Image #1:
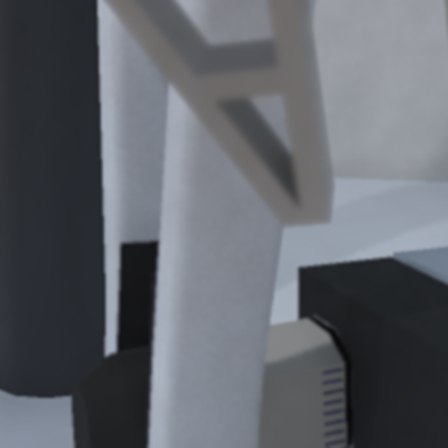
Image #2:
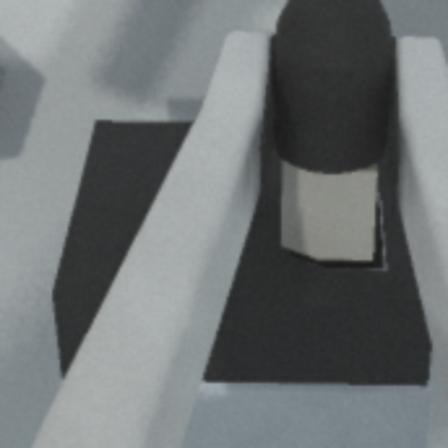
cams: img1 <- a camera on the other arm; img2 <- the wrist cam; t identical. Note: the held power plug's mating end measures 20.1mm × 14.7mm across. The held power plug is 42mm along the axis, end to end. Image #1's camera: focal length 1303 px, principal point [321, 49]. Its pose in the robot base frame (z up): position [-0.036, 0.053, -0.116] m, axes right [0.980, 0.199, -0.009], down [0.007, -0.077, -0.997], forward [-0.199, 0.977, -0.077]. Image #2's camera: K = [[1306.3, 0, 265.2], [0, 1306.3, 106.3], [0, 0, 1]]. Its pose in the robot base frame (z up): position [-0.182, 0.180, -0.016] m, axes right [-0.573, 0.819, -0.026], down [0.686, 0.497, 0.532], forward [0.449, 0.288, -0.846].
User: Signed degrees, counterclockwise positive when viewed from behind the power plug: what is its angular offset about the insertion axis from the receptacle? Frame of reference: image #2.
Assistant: -2
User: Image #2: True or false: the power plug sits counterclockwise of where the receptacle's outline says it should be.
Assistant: False.
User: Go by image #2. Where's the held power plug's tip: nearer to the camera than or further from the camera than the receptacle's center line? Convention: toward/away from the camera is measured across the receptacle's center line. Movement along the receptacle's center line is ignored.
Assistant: nearer
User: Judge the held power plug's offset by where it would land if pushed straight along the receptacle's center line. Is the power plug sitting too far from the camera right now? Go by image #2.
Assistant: No
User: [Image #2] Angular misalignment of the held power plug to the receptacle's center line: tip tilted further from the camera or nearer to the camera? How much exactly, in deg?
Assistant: 2° nearer
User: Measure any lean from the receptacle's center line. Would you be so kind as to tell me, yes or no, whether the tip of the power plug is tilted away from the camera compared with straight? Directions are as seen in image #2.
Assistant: No
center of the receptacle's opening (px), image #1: [333, 388]
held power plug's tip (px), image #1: [328, 389]
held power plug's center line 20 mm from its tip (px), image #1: [214, 411]
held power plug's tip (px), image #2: [327, 224]
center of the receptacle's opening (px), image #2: [335, 229]
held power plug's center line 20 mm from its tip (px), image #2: [330, 120]
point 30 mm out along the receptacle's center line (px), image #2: [341, 75]
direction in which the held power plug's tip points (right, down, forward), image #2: [0.00, 0.87, 0.50]
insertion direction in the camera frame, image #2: [0.00, 0.85, 0.53]
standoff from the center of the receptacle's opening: 1.6 mm
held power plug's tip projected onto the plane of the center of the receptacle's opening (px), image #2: [327, 231]
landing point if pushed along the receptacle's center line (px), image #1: [336, 387]
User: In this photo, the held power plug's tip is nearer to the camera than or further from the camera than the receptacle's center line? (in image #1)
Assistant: nearer
